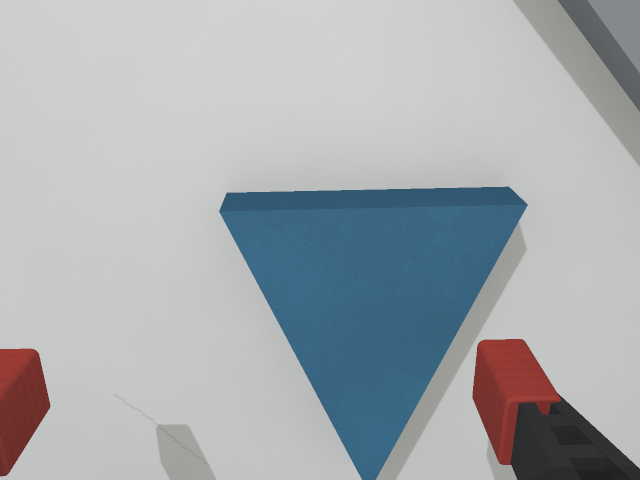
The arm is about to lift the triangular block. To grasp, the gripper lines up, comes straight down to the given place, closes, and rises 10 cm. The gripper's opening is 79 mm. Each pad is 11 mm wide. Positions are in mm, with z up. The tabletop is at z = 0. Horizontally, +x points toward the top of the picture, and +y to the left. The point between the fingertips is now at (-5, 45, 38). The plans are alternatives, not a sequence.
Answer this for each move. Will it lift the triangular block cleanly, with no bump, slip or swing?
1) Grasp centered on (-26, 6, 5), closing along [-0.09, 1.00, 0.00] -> Yes
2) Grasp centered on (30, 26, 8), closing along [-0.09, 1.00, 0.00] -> No
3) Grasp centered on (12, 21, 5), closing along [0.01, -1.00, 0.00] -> Yes
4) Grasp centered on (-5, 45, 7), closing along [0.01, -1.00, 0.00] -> No
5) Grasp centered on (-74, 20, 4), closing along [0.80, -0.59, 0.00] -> No
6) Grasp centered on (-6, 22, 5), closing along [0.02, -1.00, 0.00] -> Yes
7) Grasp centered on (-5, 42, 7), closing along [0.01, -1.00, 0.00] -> No
